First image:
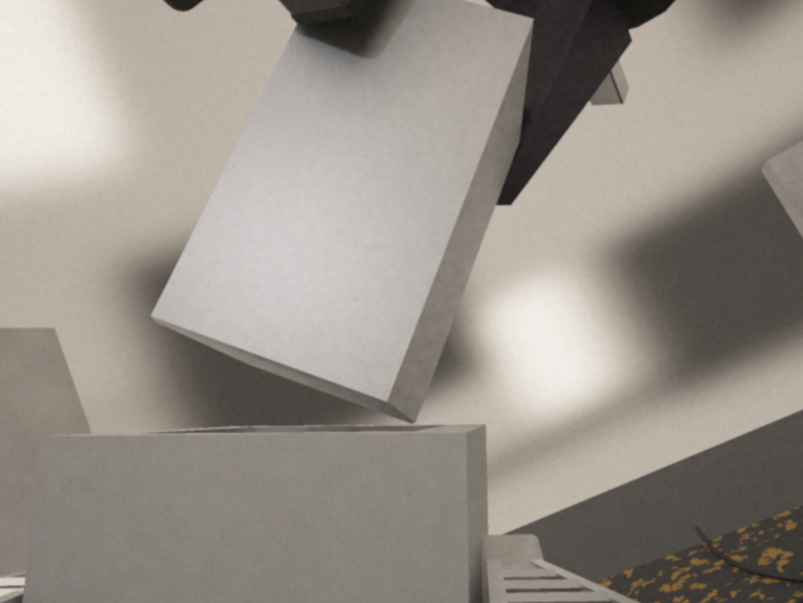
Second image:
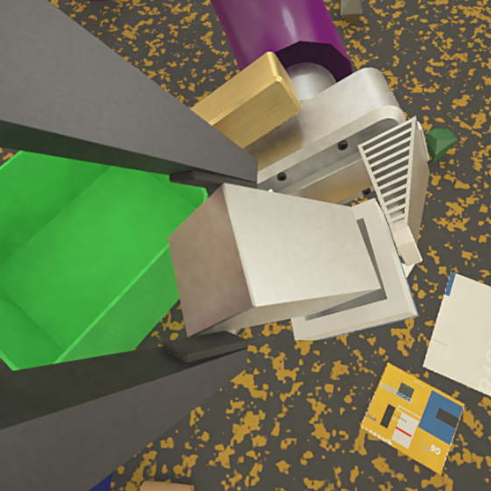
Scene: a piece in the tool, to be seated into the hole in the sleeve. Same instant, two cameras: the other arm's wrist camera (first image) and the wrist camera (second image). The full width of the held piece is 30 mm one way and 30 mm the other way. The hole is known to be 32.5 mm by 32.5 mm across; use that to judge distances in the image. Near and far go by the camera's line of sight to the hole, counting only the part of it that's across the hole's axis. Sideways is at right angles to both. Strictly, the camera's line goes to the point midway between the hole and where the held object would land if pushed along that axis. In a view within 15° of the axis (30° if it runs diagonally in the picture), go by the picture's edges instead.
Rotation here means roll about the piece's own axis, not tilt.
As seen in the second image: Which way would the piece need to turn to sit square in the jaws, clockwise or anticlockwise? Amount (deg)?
Clockwise, 28°
